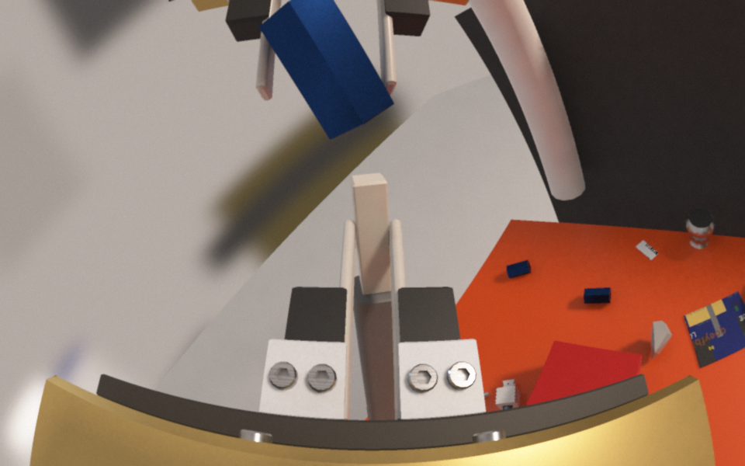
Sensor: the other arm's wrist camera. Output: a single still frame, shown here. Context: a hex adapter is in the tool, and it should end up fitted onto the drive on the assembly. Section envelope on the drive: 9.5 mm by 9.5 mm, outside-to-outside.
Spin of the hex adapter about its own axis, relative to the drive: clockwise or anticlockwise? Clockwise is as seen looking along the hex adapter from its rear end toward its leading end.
Clockwise
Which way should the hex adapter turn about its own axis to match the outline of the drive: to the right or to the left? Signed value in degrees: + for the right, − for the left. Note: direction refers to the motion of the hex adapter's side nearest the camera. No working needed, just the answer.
2.6
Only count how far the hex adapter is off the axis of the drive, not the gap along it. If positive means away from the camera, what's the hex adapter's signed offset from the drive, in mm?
+6 mm
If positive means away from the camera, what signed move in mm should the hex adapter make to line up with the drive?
-6 mm
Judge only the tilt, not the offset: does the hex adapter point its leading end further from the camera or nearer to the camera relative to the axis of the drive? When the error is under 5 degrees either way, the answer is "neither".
neither
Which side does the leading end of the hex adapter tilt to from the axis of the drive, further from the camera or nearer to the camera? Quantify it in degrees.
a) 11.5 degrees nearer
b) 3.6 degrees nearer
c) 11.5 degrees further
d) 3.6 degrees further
d
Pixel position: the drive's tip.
(367, 177)
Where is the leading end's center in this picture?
(360, 119)
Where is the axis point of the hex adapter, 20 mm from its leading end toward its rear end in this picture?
(325, 60)
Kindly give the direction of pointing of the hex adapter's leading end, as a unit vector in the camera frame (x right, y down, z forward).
[0.48, 0.75, 0.45]
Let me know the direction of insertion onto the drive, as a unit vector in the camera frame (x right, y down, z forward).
[0.06, 0.89, 0.44]
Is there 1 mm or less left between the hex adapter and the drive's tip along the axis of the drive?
No
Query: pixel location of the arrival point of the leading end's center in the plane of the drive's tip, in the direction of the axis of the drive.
(364, 172)
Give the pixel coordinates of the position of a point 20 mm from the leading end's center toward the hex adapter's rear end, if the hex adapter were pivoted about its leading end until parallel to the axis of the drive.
(355, 51)
